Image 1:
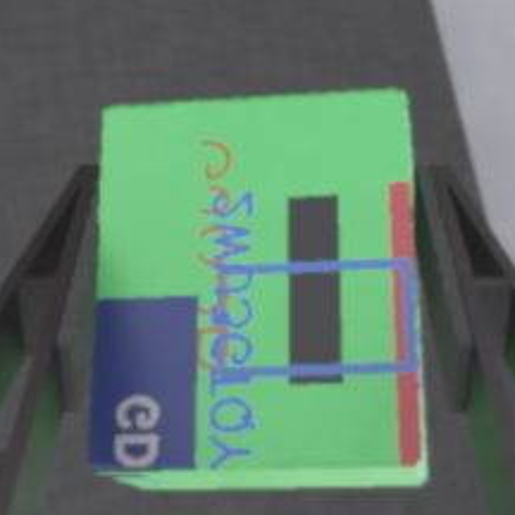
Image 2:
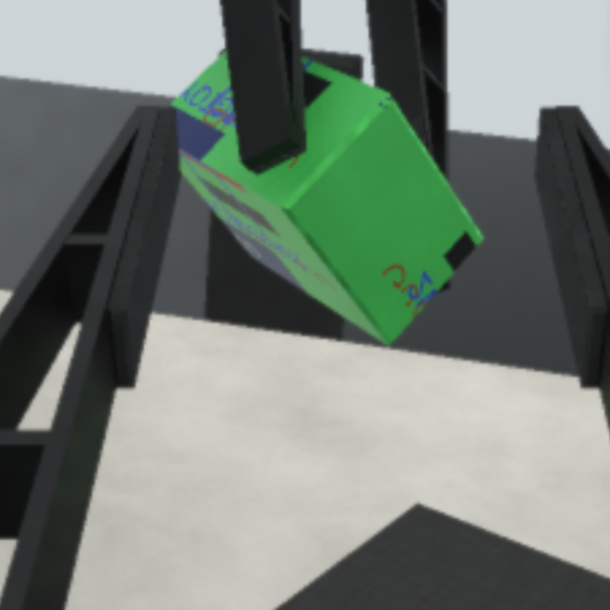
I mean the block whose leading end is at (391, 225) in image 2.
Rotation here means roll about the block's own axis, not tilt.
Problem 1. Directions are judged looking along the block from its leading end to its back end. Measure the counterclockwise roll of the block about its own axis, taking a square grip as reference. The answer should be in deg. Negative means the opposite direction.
-9

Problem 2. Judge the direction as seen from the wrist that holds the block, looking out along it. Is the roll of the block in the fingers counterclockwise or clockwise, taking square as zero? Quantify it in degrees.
9 degrees counterclockwise
